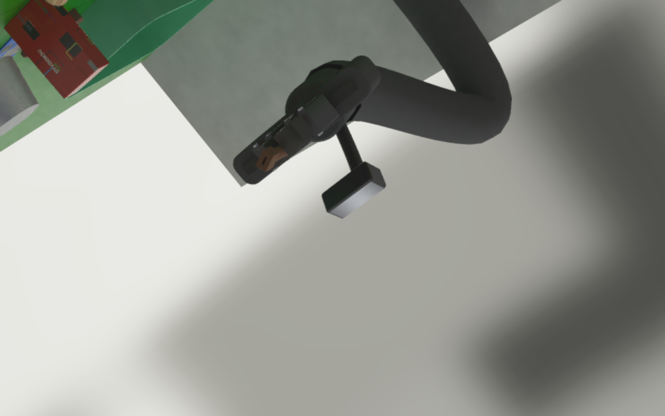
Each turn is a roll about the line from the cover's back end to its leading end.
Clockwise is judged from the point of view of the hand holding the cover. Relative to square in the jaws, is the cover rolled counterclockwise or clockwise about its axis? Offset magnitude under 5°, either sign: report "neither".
Clockwise
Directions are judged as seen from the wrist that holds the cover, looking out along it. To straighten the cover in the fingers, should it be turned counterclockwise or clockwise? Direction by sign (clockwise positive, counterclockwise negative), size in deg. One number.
-23
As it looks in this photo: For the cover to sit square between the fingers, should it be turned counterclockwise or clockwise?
Clockwise
